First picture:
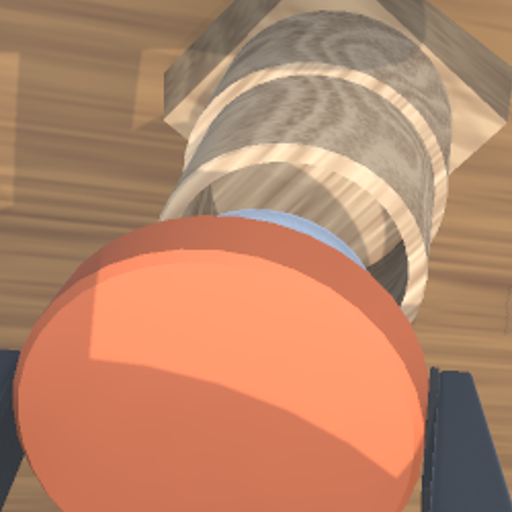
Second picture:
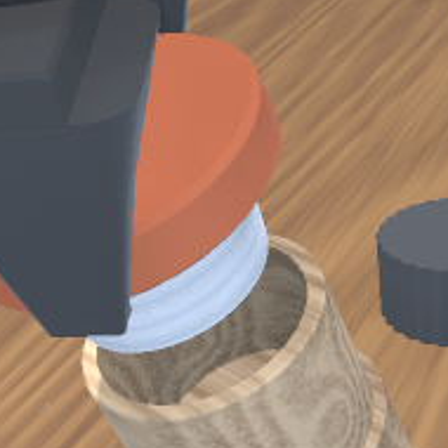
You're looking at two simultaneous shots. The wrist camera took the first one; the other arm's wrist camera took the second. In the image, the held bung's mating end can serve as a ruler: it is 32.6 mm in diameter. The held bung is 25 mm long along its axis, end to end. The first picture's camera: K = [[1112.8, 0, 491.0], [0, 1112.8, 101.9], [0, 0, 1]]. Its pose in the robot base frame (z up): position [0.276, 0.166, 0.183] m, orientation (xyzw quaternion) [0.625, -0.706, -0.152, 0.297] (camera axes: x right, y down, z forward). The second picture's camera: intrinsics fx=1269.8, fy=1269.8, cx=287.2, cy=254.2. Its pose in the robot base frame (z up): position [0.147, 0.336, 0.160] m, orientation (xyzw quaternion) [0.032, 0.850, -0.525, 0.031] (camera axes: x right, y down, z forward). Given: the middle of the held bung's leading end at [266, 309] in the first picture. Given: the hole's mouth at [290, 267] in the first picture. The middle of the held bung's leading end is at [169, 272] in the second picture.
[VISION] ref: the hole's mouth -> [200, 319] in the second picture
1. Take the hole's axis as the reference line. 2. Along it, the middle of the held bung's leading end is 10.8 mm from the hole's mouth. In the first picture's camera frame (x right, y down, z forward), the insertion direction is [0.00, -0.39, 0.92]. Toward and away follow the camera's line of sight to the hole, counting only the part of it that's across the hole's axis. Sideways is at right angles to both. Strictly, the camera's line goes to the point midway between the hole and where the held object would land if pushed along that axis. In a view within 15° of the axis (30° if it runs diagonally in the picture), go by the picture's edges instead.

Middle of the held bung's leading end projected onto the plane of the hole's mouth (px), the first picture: [280, 266]
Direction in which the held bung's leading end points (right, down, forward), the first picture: [0.03, -0.38, 0.93]
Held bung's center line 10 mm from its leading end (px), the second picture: [140, 221]
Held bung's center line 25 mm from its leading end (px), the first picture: [216, 435]
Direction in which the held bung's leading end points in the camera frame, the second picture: [0.34, 0.70, 0.63]
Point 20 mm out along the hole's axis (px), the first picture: [263, 353]
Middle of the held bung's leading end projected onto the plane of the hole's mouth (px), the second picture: [198, 325]
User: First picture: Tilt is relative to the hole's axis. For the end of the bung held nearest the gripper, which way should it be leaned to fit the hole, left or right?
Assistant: right
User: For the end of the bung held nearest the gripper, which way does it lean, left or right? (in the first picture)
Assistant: left
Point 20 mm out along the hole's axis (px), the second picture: [147, 217]
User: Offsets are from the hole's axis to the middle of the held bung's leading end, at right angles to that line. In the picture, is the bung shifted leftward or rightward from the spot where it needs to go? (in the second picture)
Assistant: It's shifted leftward.
